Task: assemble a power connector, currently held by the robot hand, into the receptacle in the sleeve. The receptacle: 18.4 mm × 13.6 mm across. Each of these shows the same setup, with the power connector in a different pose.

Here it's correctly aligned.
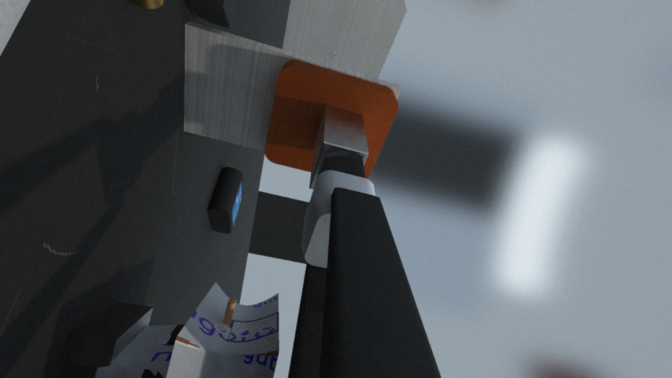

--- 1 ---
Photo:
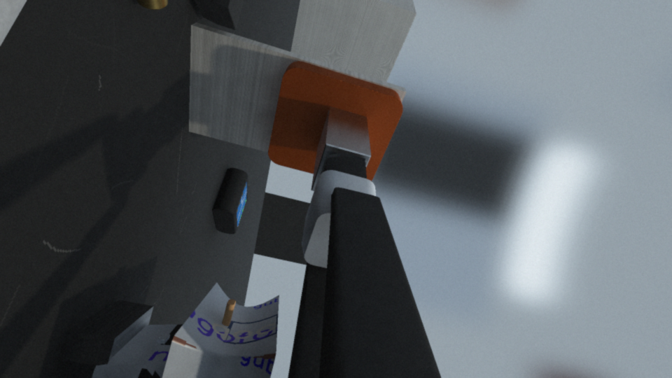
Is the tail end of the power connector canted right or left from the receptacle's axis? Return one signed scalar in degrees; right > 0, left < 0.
-0.2

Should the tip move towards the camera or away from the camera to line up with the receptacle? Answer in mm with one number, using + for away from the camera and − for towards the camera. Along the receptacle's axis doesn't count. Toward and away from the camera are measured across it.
0
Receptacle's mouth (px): [339, 174]
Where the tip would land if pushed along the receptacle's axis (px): [340, 174]

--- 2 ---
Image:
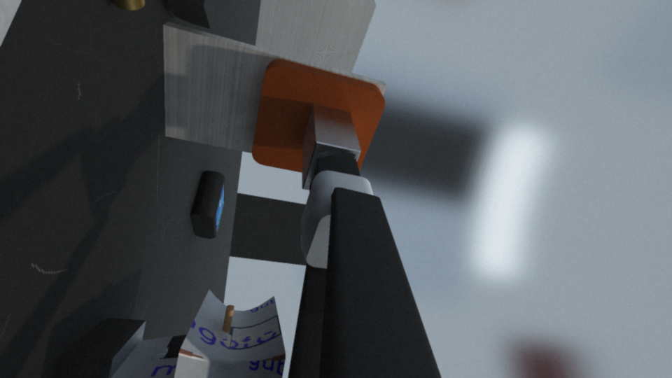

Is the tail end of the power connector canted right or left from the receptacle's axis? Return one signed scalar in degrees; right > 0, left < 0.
0.0

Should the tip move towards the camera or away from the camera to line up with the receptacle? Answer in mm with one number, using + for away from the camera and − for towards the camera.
0
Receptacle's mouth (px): [330, 171]
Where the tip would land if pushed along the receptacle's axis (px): [330, 171]
